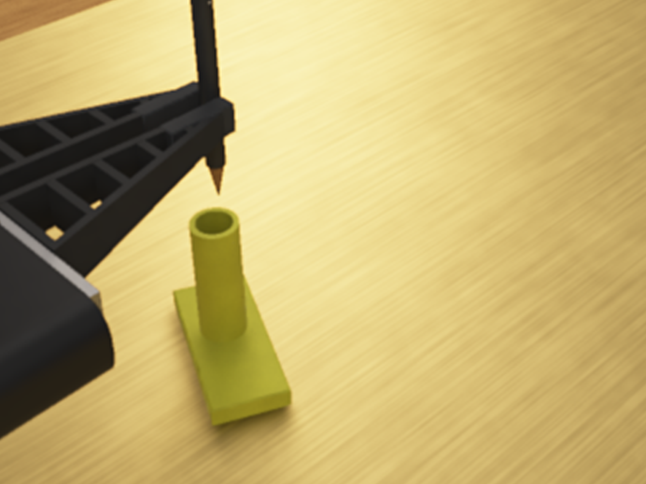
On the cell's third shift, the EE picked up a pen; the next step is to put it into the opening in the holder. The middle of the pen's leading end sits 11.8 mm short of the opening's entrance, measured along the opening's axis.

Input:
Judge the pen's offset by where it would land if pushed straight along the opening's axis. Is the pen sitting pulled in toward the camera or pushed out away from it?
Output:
Pushed out away from the camera, 2.0 mm.

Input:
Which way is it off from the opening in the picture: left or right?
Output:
Right

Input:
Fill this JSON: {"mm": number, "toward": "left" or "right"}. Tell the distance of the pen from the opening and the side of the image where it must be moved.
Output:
{"mm": 2.8, "toward": "left"}

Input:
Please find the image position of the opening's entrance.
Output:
(214, 222)

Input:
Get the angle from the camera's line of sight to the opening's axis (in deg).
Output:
52.0°

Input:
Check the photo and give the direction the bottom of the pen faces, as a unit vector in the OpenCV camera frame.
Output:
[-0.02, 0.83, 0.55]

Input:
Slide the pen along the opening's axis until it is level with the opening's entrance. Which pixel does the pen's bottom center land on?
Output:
(220, 218)

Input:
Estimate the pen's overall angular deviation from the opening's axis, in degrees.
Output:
0.1°

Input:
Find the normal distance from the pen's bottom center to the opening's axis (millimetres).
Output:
3.5 mm
